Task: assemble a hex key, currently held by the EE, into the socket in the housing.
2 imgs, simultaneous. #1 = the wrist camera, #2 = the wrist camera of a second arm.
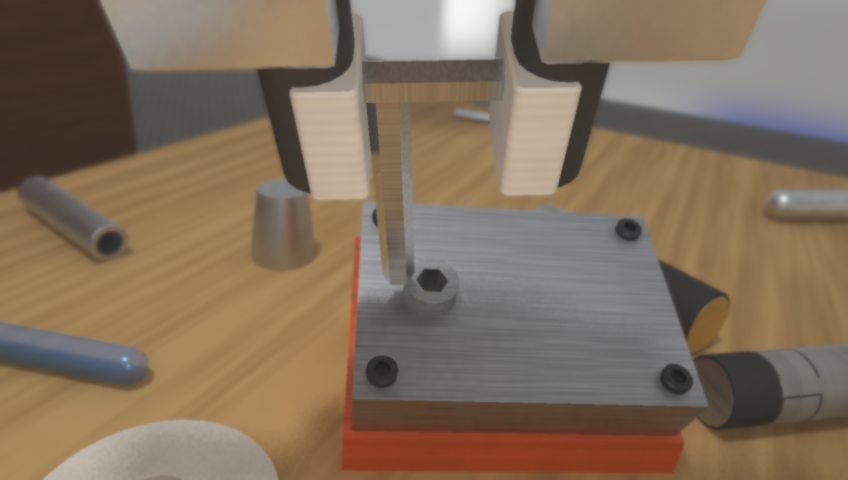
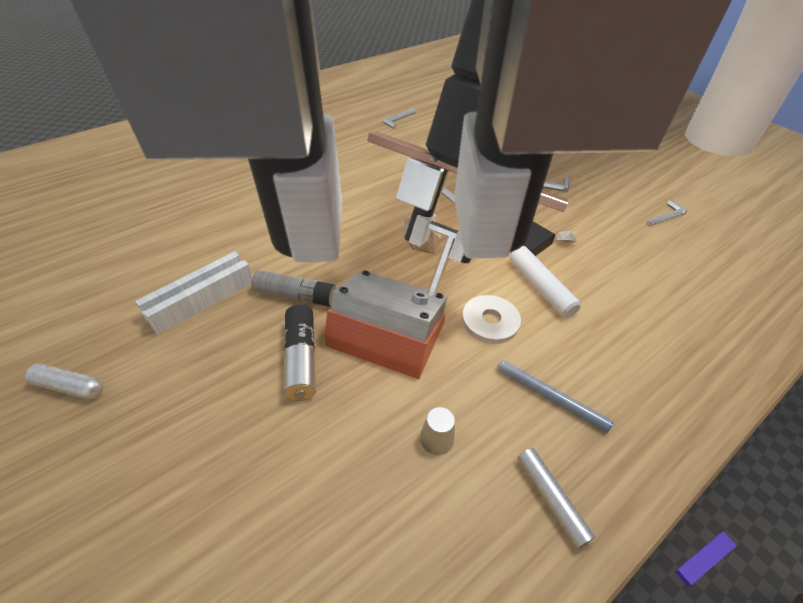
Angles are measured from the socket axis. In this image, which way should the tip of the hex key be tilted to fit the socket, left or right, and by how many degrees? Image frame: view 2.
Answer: Right, 6 degrees
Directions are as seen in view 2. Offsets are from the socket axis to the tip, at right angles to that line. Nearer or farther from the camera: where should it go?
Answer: farther
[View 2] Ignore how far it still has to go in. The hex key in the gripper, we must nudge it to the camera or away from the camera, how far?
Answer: Away from the camera, 1.0 mm.
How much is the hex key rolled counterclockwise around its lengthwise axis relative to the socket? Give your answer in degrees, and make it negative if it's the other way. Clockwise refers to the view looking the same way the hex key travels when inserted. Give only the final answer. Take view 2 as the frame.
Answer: 0
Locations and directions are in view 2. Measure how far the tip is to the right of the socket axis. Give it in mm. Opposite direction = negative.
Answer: 7.2
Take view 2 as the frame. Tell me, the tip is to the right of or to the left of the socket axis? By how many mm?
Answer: 7.2 mm right
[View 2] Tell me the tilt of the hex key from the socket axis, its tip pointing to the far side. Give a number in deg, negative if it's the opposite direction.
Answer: 1
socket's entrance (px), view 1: (432, 280)
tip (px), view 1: (398, 274)
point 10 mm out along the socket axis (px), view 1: (438, 250)
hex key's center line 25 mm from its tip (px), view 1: (393, 189)
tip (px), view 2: (431, 295)
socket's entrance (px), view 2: (420, 295)
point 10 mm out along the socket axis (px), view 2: (423, 282)
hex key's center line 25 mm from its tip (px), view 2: (442, 263)
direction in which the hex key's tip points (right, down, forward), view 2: [-0.28, 0.86, 0.43]
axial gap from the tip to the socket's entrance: 2.0 mm
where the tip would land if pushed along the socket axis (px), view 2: (430, 297)
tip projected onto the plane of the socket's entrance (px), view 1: (397, 280)
